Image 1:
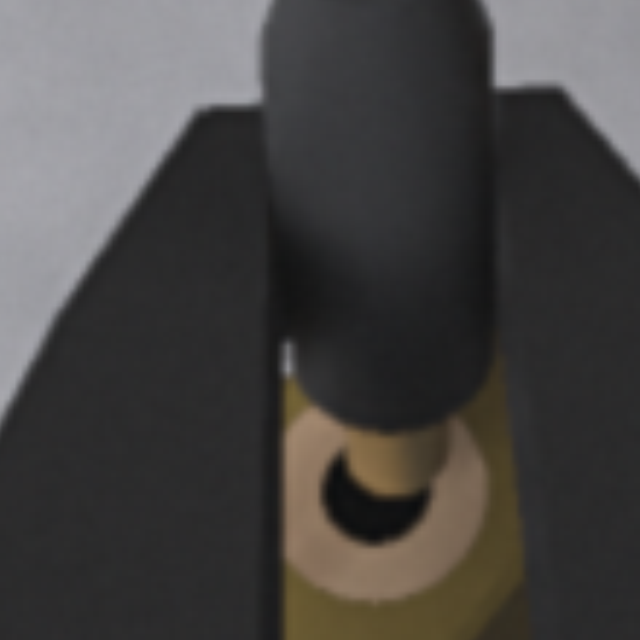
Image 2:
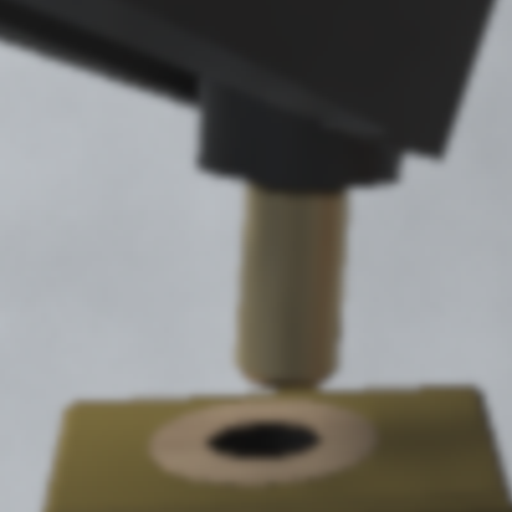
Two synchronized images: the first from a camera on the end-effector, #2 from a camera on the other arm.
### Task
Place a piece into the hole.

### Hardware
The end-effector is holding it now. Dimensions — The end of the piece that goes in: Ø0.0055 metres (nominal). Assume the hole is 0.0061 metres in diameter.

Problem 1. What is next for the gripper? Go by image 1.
Tilt the piece's rear end 7.9° nearer to the camera, pivoting on its tip. Shift the piece 1.3 mm to the left. Then guide it straight in.
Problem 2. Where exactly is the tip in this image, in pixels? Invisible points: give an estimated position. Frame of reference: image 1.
[398, 455]
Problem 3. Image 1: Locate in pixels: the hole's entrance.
[376, 490]
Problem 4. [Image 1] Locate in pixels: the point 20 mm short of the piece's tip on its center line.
[387, 236]
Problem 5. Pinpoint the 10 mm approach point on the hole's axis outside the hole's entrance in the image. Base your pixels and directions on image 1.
[372, 414]
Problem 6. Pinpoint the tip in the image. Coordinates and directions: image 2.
[285, 382]
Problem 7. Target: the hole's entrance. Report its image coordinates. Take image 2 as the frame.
[264, 441]
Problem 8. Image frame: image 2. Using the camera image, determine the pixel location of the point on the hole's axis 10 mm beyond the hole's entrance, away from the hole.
[257, 256]
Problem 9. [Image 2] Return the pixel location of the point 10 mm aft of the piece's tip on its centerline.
[298, 191]
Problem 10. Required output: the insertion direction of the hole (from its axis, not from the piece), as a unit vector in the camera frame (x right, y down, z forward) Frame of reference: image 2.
[0.01, 0.98, 0.22]
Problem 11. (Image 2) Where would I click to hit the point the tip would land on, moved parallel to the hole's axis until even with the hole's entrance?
[287, 444]
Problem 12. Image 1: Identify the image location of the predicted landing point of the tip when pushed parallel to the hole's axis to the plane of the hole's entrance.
[399, 480]
